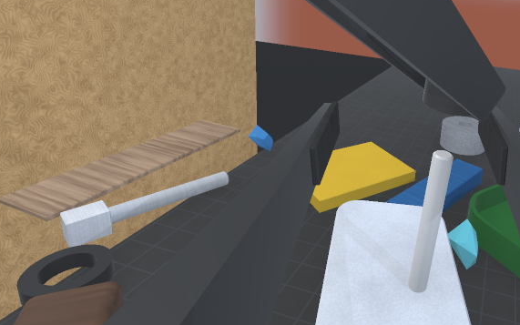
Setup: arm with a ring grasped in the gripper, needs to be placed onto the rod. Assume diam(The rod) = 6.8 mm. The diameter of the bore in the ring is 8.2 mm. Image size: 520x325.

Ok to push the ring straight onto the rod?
Yes. It's lined up and straight, so slide it straight on.
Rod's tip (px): [443, 153]
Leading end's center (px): [451, 105]
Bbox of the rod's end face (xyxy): [435, 150, 451, 157]
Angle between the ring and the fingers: 55 degrees
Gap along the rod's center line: 16.5 mm
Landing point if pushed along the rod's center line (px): [442, 153]
